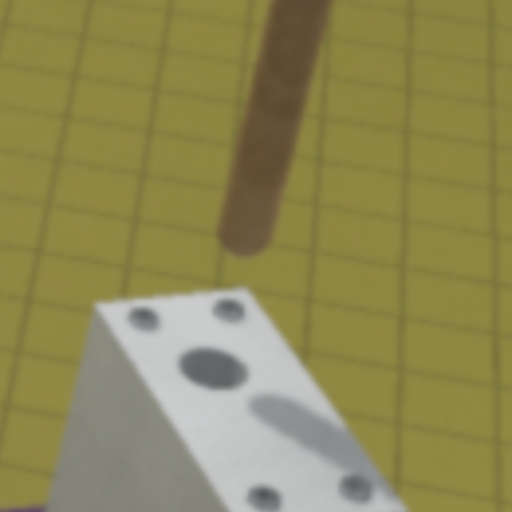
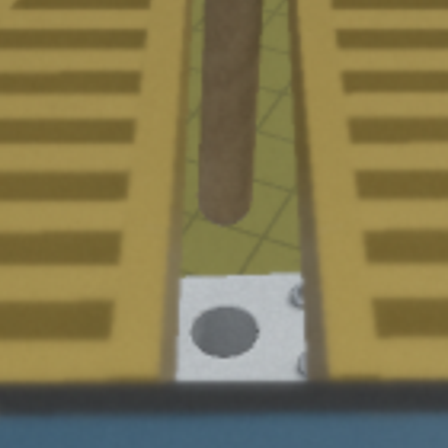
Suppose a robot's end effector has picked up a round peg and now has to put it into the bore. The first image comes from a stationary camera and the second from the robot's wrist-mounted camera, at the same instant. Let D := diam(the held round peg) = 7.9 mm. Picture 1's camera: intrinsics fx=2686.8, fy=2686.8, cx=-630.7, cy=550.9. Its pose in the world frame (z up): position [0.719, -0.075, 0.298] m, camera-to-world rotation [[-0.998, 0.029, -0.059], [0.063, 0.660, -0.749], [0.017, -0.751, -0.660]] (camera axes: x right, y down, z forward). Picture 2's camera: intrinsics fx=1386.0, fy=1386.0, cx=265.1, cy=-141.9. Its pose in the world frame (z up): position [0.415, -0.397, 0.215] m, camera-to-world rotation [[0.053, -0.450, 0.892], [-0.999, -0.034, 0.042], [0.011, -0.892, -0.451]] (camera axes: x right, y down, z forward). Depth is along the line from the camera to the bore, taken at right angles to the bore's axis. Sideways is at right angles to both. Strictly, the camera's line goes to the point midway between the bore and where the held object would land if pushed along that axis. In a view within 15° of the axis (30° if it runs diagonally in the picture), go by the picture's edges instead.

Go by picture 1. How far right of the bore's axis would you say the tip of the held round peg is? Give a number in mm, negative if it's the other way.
-1

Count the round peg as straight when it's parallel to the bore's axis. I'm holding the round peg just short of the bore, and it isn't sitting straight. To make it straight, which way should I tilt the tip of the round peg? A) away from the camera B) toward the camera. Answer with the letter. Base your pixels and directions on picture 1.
A

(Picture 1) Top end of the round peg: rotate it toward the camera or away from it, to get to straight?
Toward
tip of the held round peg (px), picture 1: (239, 252)
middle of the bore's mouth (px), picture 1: (213, 368)
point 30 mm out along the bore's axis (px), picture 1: (261, 199)
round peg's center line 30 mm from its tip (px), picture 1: (285, 67)
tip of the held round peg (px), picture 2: (224, 218)
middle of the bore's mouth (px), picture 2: (224, 330)
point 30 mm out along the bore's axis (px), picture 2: (224, 173)
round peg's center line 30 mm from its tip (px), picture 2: (231, 45)
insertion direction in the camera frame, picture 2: [-0.01, 0.89, 0.45]
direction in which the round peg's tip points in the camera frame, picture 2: [-0.05, 0.90, 0.44]
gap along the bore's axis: 21 mm
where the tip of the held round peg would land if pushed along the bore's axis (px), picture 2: (224, 325)
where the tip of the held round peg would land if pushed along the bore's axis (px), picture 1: (207, 368)
